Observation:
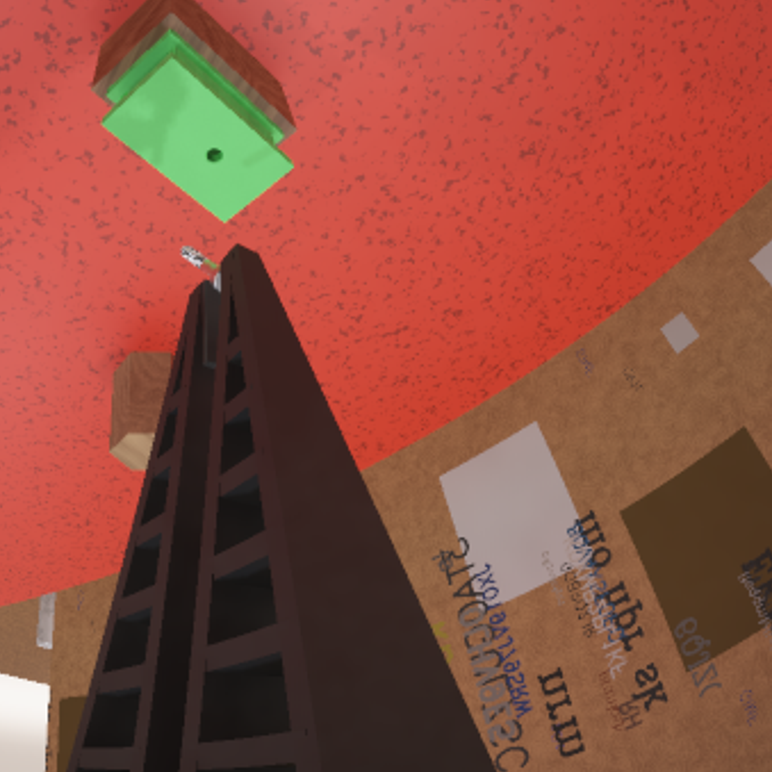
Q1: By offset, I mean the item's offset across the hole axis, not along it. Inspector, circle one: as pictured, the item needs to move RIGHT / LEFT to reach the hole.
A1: Right
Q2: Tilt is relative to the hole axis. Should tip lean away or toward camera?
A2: toward
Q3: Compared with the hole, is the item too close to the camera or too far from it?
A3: Too far
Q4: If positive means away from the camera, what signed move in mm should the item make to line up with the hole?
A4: -5.3 mm
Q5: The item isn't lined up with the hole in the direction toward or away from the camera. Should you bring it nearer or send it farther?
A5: Nearer
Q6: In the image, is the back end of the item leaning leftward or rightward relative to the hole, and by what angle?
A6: Rightward, 18.4°
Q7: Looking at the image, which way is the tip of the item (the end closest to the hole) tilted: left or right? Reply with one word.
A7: left
